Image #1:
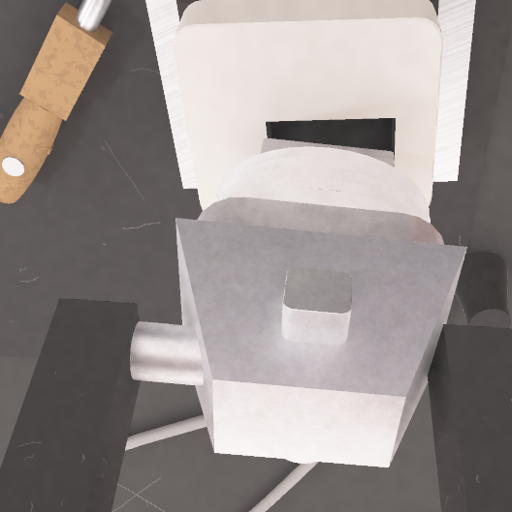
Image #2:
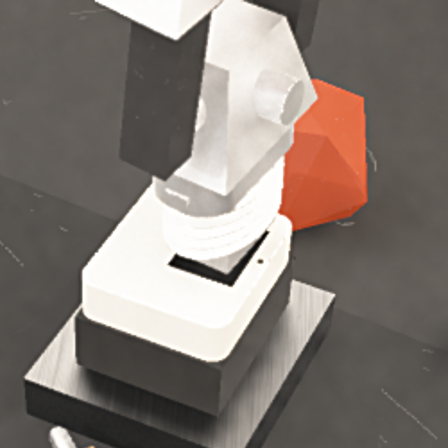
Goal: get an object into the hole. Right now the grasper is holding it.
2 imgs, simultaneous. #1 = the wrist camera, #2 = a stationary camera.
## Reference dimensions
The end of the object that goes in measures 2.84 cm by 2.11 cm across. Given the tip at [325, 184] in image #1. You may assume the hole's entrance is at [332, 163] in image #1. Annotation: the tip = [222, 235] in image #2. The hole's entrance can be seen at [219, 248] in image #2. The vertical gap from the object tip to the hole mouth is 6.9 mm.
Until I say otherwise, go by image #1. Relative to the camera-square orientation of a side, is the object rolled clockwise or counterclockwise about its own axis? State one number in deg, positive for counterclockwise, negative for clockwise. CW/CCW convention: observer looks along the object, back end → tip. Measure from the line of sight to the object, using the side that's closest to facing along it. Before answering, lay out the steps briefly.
Across its tip, its midline runs from [266, 178] to [383, 190]
Square to the camera, that would run from [266, 179] to [383, 189]
So it's rolled about 1° clockwise
Final answer: -1
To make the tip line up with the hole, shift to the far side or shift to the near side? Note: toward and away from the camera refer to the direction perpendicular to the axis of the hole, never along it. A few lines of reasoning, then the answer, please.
Image #1: tip at [325, 184], hole at [332, 163]
Image #2: tip at [222, 235], hole at [219, 248]
Let g be the gap along the axis, d the offset away from image #1's camera, and s the offset to the right in image #1
s ≈ -1.6 mm
In image #1 it looks 4.7 mm out along the axis: 0.5 g + 0.86 d + 0.01 s = 4.7
In image #2 it looks 3.9 mm out along the axis: 0.76 g - 0.26 d + 0.6 s = 3.9
Solving: g = 6.9 mm, d = 1.5 mm
Final answer: Near side
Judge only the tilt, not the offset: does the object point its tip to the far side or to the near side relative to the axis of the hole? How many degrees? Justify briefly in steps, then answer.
If it were straight, the object would be seen about 32° from end-on
It's seen about 31° from end-on
Its back end leans 32 - 31 = 1° to the near side, so its tip points to the far side
Final answer: Far side, 1°
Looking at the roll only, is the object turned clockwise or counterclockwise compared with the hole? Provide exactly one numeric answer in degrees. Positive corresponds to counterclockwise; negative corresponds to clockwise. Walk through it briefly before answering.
Across its tip, its midline runs from [266, 178] to [383, 190]
Matched to the hole, that would run from [266, 184] to [384, 184]
So it's rolled about 7° clockwise
Final answer: -7
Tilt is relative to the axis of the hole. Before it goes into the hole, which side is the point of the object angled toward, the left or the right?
It's angled toward the right.
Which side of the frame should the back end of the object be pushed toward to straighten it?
Right
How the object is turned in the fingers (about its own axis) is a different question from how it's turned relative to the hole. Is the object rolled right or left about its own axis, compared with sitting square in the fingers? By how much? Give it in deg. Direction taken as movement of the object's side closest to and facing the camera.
0°
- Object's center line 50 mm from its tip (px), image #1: [313, 332]
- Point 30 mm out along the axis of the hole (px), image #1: [332, 239]
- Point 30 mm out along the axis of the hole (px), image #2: [224, 169]
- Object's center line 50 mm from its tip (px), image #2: [226, 99]
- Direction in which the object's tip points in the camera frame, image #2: [-0.01, 0.65, 0.76]
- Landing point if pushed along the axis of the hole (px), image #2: [220, 252]
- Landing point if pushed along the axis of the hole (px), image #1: [325, 168]
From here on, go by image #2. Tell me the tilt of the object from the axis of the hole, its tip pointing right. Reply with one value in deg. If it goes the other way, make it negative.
1
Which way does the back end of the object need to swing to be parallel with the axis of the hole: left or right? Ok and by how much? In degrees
Right, 1°
